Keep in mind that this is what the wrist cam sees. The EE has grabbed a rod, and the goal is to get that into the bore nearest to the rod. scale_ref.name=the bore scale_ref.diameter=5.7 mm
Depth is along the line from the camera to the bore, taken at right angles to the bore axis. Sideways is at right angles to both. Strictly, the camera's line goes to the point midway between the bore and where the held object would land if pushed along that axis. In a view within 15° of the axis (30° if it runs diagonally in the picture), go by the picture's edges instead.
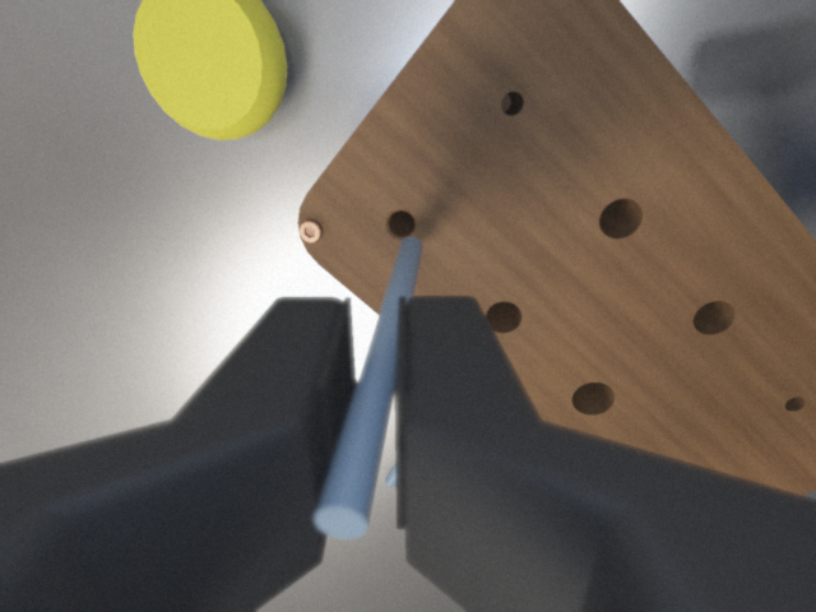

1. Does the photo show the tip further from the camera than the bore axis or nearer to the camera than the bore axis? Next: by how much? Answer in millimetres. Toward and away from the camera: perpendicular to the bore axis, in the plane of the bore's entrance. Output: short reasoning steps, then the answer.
Tip at (411, 247), bore at (401, 224)
Gap along the axis ≈ 4.2 mm
Pushed straight in, it lands at (413, 241)
Its miss has a component of 10.0 px further from the camera
Scale that way ≈ 4.6 px/mm
Offset = 10.0 / 4.6 = 2.2 mm
Answer: Further, 2.2 mm
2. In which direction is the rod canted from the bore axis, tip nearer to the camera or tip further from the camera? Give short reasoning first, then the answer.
Tip at (411, 247)
50 mm back along its center line: (363, 437)
If it were straight, that would be at (355, 401)
The difference has a component of 31.5 px further from the camera
At about 7.61 px/mm, that's 31.5 / 7.61 = 4.1 mm
Its rear end leans asin(4.1 / 50) = 5° that way, so its tip points nearer to the camera
Answer: Nearer
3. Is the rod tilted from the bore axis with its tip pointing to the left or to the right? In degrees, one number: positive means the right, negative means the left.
-3
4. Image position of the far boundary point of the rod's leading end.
(407, 256)
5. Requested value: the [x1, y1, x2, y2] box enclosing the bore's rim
[388, 211, 415, 237]
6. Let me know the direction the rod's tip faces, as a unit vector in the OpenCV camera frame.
[0.11, -0.51, 0.85]
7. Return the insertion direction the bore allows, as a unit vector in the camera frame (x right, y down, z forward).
[0.12, -0.43, 0.90]
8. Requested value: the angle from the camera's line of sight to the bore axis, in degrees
17°
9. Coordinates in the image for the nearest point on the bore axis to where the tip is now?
(398, 230)
